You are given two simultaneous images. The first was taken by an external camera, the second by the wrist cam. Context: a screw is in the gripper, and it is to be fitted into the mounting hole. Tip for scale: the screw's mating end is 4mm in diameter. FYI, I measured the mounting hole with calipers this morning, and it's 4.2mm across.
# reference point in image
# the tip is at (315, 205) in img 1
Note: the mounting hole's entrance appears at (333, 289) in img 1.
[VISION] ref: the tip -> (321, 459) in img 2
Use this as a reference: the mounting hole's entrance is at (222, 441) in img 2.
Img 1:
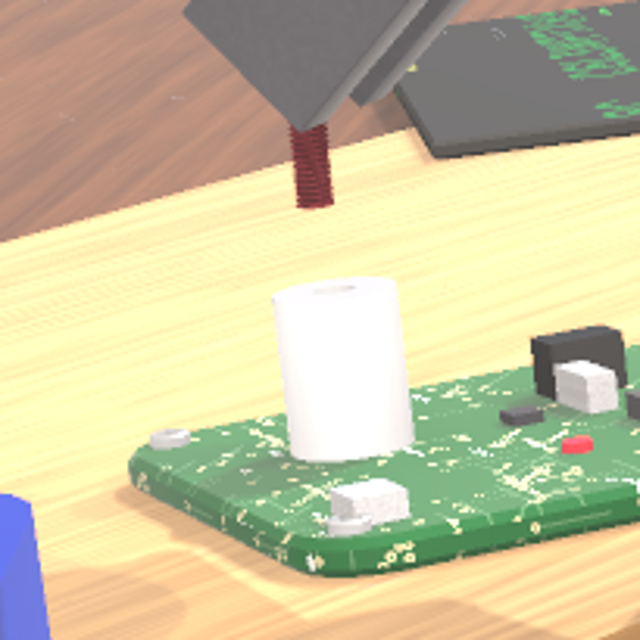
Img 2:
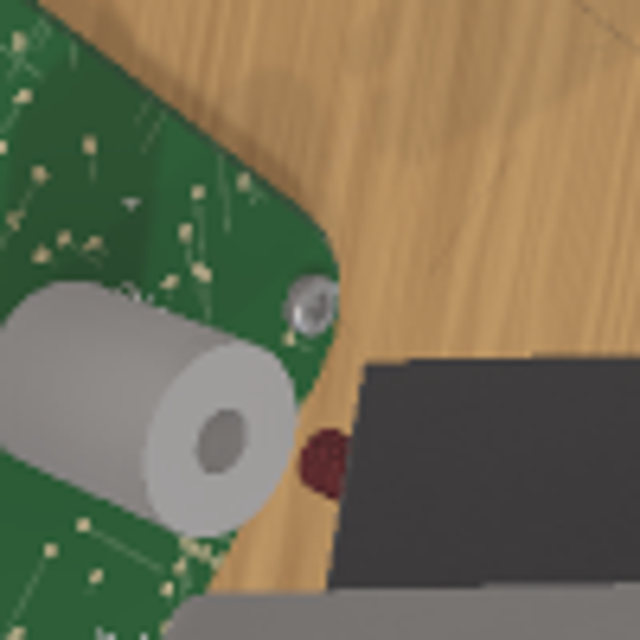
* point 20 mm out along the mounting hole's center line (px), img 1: (309, 89)
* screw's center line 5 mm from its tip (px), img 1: (310, 155)
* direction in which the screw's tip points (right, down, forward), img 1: [0.09, 0.94, 0.33]
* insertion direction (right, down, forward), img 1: [0.12, 0.95, 0.30]
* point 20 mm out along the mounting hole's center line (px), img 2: (457, 539)
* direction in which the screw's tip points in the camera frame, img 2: [-0.72, -0.27, 0.64]
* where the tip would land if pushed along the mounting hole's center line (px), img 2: (222, 418)
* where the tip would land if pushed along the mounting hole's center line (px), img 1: (325, 293)
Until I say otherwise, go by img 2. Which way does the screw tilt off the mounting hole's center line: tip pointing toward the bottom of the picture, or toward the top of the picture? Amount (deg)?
up, 1 degree
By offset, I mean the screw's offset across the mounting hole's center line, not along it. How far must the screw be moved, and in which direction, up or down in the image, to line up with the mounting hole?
1 mm down
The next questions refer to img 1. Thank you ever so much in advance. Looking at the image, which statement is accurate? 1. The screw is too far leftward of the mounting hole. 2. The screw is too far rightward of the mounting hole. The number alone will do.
1
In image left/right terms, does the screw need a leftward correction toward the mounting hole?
No
